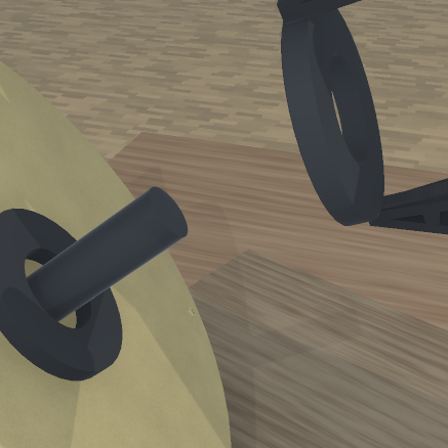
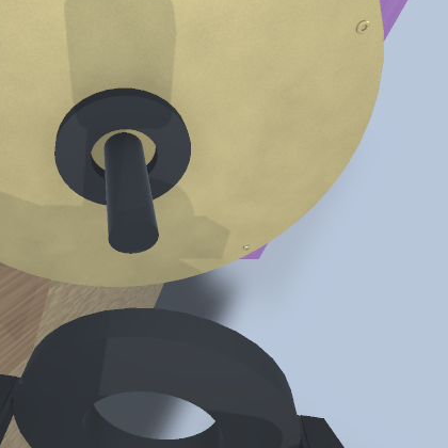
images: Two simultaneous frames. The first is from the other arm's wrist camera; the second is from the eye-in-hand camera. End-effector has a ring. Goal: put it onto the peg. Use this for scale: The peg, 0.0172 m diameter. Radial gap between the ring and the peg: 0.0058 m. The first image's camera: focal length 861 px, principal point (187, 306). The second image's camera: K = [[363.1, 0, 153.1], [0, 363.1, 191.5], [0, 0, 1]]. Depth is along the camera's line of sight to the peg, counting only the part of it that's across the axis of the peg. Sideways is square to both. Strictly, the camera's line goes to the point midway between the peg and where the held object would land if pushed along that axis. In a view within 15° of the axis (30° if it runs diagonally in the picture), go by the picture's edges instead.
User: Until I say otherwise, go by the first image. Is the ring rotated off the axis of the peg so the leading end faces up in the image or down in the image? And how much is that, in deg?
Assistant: 18 degrees up

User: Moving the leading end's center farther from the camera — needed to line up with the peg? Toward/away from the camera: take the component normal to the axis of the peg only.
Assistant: Yes

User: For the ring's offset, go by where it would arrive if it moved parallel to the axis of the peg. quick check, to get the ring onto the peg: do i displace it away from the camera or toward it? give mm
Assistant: away from the camera, 5 mm
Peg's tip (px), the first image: (168, 211)
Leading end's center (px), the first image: (324, 116)
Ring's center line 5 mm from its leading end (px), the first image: (343, 111)
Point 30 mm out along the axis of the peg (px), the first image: (251, 154)
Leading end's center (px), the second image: (154, 402)
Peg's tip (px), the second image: (133, 237)
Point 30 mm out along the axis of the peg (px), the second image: (143, 319)
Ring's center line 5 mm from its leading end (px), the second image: (152, 426)
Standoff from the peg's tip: 53 mm
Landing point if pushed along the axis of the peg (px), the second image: (133, 226)
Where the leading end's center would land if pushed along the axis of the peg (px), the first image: (168, 223)

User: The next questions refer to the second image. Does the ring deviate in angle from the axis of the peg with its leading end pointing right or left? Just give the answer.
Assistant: Right

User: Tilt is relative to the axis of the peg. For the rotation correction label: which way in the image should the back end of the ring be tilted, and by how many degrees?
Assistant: Right, 12°
